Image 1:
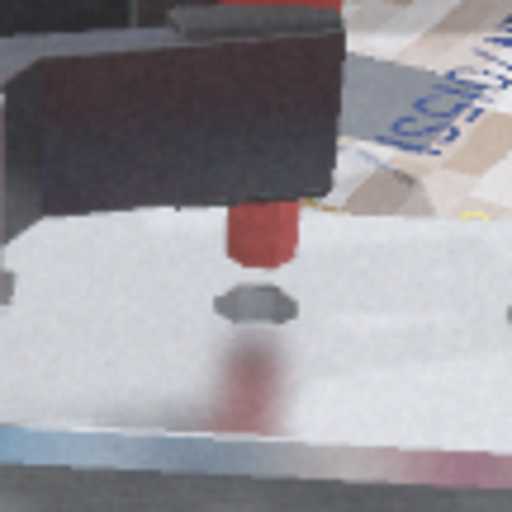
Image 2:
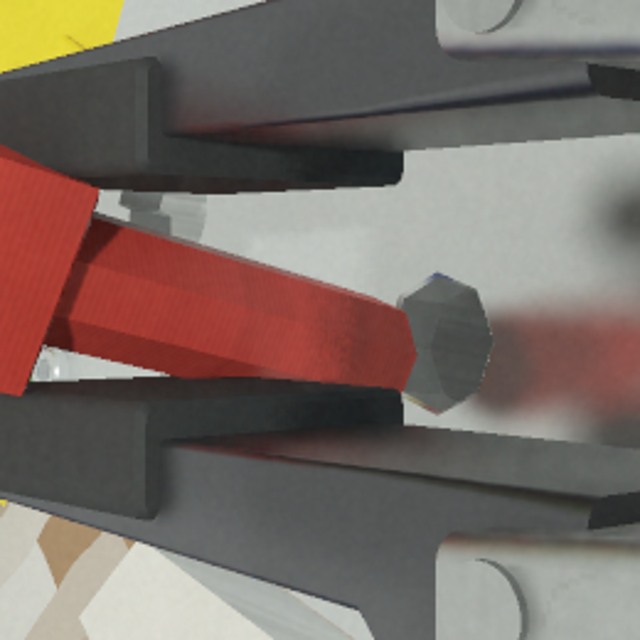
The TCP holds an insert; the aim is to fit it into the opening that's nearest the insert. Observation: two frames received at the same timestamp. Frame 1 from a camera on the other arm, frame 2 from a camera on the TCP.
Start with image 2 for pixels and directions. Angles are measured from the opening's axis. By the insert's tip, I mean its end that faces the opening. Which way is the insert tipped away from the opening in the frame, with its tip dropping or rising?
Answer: dropping
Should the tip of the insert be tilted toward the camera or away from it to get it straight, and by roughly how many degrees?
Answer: Toward the camera, 2°
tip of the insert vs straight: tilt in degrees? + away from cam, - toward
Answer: +2°
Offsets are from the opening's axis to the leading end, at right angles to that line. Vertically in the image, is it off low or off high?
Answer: Low
